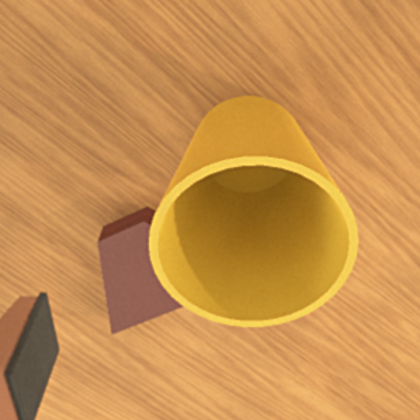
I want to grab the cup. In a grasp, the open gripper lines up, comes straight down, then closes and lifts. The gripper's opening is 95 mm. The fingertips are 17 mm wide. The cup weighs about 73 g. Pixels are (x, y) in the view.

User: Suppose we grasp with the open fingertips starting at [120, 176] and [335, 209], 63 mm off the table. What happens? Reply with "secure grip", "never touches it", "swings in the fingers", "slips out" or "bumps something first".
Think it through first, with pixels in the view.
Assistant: Way in: a finger hits the cup at [355, 234].
Answer: bumps something first
